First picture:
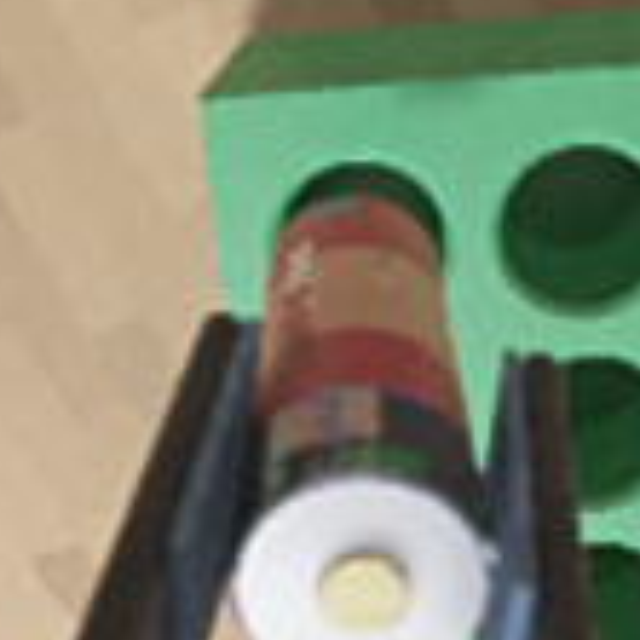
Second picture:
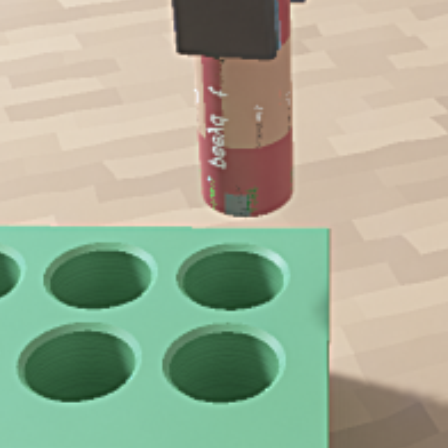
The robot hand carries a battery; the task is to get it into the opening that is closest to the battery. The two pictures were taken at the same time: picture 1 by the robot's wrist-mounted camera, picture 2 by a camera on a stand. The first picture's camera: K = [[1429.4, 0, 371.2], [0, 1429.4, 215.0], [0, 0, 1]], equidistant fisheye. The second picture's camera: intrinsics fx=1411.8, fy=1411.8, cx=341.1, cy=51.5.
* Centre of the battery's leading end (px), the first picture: (353, 278)
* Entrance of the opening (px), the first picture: (361, 245)
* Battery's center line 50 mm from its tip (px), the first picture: (359, 469)
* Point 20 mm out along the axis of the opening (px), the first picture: (352, 296)
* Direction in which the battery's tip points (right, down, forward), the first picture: [-0.02, -0.30, 0.95]
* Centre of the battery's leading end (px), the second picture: (247, 190)
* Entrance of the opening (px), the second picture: (233, 275)
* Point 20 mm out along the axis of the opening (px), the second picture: (231, 204)
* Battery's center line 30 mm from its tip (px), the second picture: (243, 78)
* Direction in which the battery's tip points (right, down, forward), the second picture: [0.00, 0.85, 0.52]
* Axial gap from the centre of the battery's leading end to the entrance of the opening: 24.3 mm
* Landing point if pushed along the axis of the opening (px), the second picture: (249, 277)
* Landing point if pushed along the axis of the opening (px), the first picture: (365, 218)

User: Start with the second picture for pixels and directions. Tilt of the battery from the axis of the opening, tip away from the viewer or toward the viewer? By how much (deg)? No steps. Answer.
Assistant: Away, 4 degrees

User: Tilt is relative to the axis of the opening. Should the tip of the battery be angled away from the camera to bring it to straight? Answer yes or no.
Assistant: no

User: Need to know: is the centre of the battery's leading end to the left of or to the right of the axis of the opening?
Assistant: Right

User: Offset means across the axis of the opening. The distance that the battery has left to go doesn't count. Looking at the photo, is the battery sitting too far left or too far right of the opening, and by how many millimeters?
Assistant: Too far right, 3.8 mm
